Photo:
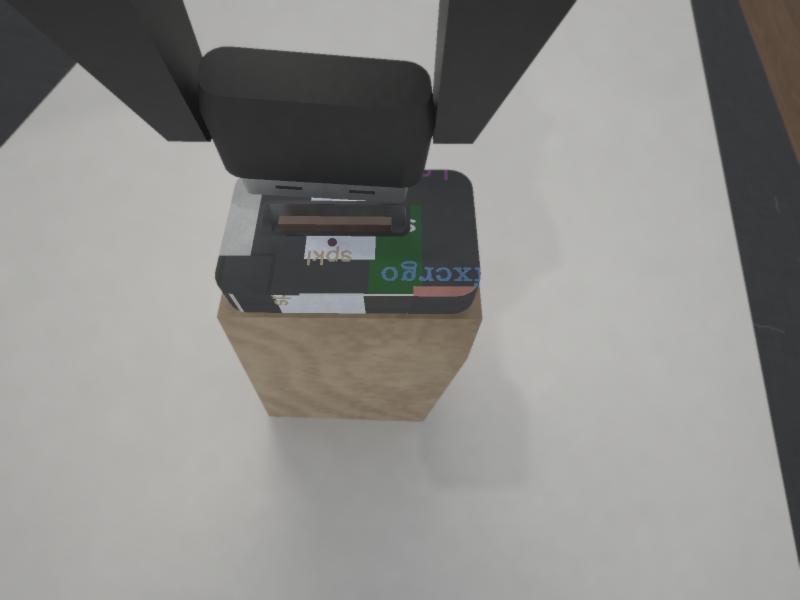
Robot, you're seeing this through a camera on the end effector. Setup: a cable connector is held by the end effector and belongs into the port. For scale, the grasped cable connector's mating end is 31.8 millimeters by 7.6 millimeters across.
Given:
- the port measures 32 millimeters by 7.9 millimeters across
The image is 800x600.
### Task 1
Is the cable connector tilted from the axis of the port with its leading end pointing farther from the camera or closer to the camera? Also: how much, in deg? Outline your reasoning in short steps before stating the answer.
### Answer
Leading end at (327, 183)
20 mm back along its center line: (320, 111)
If it were straight, that would be at (311, 97)
The difference has a component of 13.4 px closer to the camera
At about 4.16 px/mm, that's 13.4 / 4.16 = 3.2 mm
Its tail end leans asin(3.2 / 20) = 9° that way, so its leading end points farther from the camera
So: Farther, 9°
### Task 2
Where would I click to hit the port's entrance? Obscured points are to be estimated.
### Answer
(334, 218)
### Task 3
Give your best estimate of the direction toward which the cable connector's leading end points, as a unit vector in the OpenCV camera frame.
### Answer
[-0.09, 0.33, 0.94]
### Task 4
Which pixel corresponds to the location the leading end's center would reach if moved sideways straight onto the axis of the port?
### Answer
(327, 182)
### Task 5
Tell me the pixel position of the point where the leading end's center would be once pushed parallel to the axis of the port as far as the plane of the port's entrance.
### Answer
(334, 218)
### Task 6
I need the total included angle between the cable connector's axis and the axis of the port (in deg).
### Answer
10°
